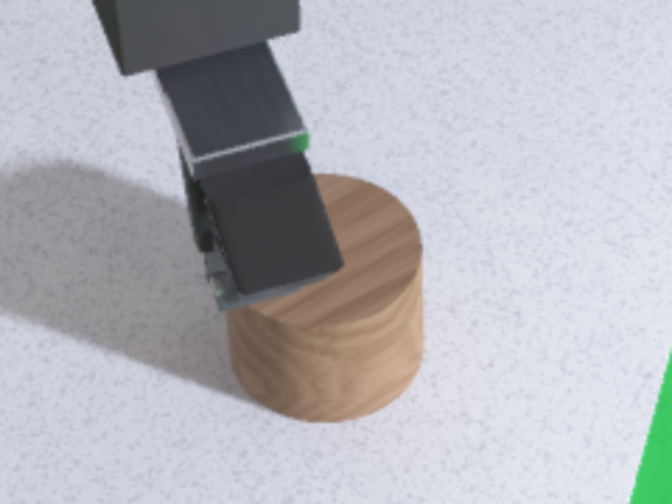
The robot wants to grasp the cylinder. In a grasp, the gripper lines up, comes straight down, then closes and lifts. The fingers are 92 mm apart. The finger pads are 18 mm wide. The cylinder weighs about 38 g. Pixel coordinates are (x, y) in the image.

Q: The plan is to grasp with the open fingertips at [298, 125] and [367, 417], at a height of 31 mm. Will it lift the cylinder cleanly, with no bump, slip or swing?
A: Yes
